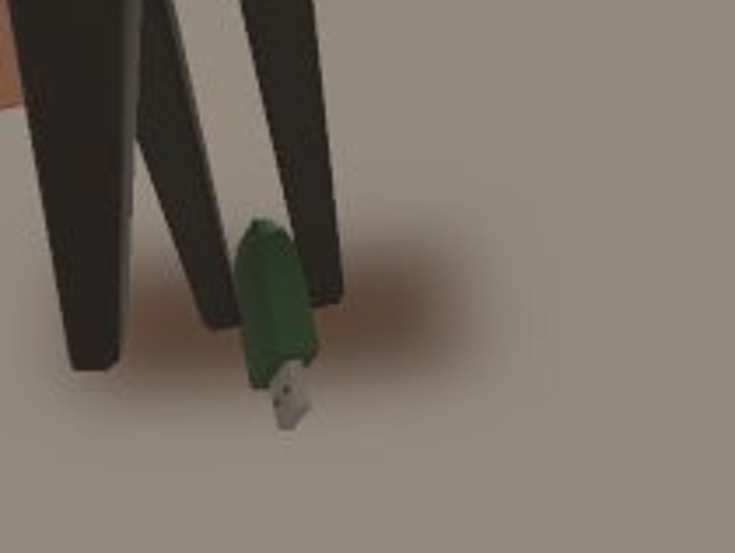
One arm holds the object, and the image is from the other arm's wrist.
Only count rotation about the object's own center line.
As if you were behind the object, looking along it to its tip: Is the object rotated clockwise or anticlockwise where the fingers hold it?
Anticlockwise
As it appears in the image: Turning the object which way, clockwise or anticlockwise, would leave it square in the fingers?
Anticlockwise
